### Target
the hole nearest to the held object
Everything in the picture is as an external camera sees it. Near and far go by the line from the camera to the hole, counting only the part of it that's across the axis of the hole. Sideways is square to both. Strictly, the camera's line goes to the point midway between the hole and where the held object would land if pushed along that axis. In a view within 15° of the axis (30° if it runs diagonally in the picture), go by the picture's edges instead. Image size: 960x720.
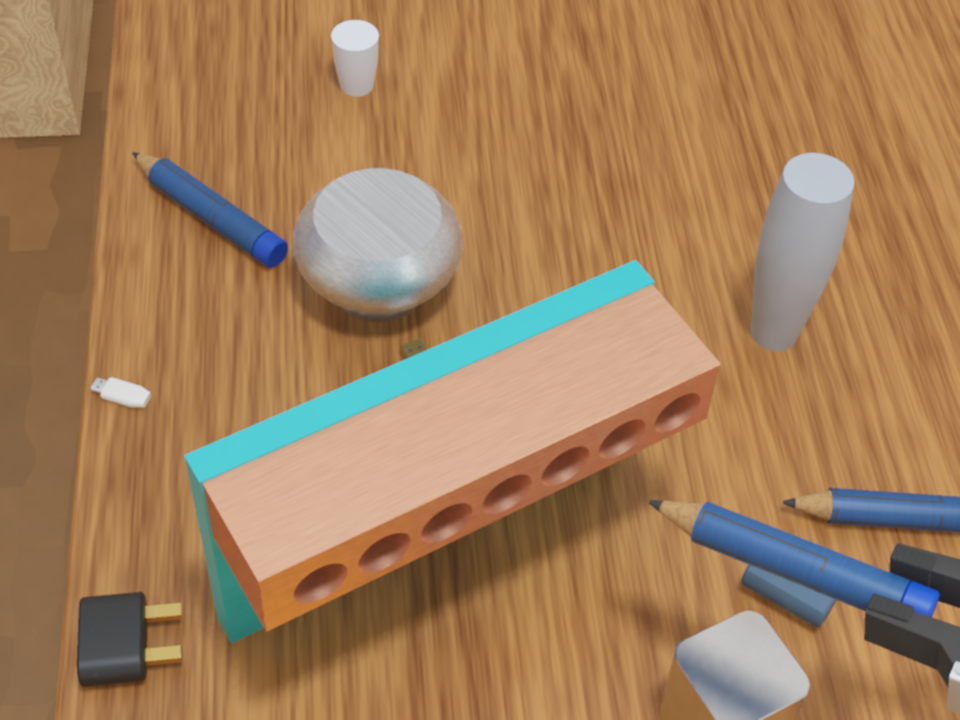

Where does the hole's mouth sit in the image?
(622, 439)
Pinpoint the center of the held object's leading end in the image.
(649, 501)
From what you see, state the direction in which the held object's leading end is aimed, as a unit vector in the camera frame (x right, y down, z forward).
[-0.87, -0.33, 0.38]
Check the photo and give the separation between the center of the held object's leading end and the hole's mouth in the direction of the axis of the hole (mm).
33.4 mm
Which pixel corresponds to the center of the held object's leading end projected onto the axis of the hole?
(666, 496)
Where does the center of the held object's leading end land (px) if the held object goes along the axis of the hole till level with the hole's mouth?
(605, 443)
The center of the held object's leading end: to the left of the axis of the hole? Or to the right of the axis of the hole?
Left
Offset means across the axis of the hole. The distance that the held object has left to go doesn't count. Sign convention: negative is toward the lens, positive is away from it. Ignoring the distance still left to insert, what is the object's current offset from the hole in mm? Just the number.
-6.5
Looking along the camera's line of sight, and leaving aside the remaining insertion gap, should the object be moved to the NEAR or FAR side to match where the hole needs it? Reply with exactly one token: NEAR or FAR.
FAR
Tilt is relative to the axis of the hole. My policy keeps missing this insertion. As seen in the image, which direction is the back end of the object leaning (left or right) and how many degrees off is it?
Right, 30 degrees
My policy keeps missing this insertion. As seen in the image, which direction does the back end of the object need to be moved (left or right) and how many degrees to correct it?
Left, 30 degrees
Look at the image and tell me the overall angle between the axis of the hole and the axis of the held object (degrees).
31 deg
